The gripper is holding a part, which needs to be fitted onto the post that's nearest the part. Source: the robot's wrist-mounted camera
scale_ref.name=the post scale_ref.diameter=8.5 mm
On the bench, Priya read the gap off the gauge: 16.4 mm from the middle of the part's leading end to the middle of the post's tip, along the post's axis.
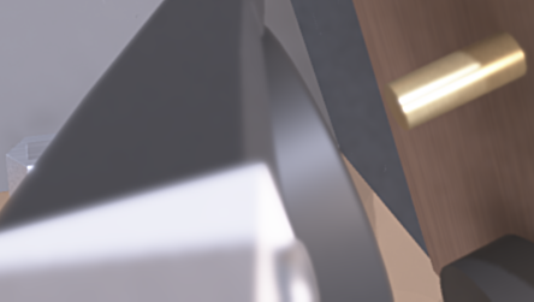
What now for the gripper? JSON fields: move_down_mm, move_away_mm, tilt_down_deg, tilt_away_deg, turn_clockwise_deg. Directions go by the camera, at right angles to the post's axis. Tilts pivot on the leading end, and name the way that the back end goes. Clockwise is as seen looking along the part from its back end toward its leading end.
{"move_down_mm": -4.0, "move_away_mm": -3.4, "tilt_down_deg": 1, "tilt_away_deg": 0, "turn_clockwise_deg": 0}
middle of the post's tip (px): (396, 107)
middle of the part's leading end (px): (316, 171)
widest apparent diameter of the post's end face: 51 px
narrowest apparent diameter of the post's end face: 13 px
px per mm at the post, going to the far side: 1.5
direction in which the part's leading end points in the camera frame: [0.91, -0.37, 0.18]
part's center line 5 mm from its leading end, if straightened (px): (290, 184)
